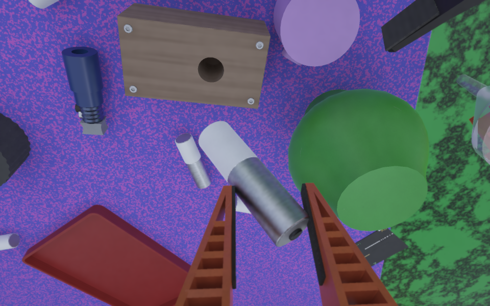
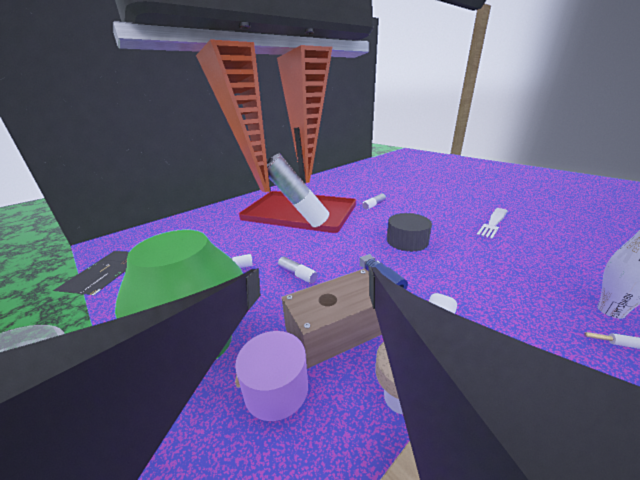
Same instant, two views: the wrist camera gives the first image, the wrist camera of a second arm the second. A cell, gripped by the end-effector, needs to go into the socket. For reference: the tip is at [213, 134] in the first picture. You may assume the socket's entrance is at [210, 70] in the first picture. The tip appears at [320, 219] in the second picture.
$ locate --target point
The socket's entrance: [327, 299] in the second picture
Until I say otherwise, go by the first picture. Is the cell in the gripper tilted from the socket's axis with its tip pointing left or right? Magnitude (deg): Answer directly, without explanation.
left, 33°
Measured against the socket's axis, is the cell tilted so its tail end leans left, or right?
right
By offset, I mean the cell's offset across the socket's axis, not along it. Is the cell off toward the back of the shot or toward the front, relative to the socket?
Toward the front
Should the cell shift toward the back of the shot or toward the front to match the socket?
Toward the back
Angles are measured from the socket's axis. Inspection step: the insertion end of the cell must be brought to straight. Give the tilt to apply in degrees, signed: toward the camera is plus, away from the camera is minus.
-11°
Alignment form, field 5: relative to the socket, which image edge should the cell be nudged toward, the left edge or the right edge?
Left edge
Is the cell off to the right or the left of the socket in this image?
The right
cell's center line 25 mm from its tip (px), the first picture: [249, 178]
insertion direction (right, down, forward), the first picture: [-0.06, -0.59, 0.81]
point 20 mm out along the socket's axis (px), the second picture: [327, 280]
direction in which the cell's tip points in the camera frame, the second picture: [0.59, 0.65, 0.48]
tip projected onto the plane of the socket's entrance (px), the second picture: [323, 302]
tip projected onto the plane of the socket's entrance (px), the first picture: [218, 68]
